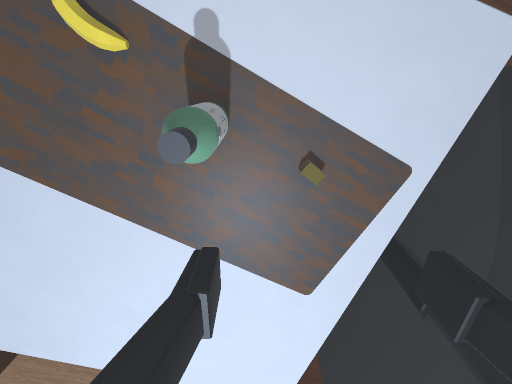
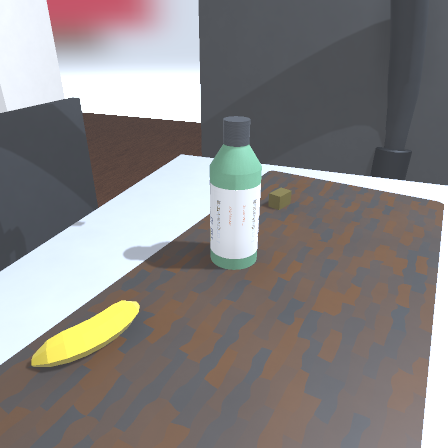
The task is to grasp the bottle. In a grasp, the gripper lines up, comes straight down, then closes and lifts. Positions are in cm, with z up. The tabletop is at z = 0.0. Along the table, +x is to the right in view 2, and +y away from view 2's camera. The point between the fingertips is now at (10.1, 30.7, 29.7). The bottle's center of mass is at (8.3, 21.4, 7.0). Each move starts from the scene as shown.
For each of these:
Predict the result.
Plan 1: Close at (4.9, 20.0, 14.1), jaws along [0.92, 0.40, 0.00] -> A finger hits the bottle on the way in.
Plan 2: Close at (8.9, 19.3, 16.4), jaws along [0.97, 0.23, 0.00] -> A finger catches its edge, and pushes it aside.
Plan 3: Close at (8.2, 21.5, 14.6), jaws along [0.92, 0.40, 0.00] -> It's held firmly, and lifts cleanly.
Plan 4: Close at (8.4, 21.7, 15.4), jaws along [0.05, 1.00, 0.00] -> It's held firmly, and lifts cleanly.
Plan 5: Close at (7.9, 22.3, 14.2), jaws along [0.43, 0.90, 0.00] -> It's held firmly, and lifts cleanly.
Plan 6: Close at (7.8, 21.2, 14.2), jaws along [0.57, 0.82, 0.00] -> It's held firmly, and lifts cleanly.
